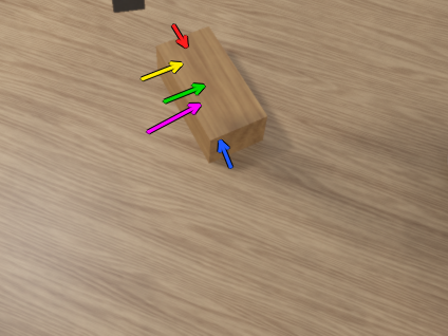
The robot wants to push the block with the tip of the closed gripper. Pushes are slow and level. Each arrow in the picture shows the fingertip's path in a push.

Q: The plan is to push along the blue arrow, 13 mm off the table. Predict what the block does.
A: It slides along with almost no turn.
